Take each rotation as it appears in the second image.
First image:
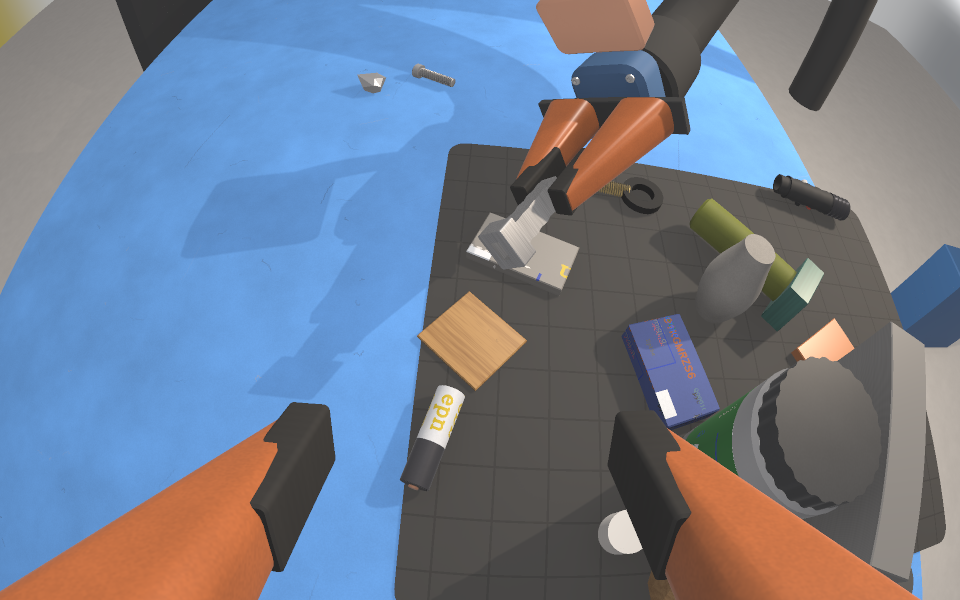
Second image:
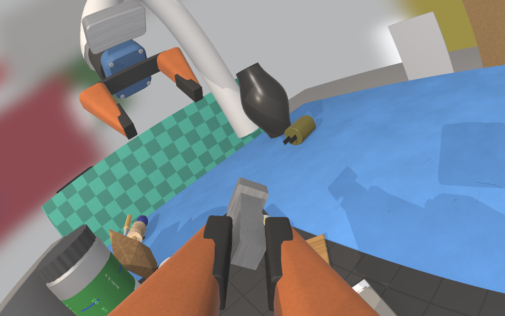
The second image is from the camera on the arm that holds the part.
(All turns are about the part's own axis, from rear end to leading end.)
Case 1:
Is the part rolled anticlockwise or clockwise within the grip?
Clockwise
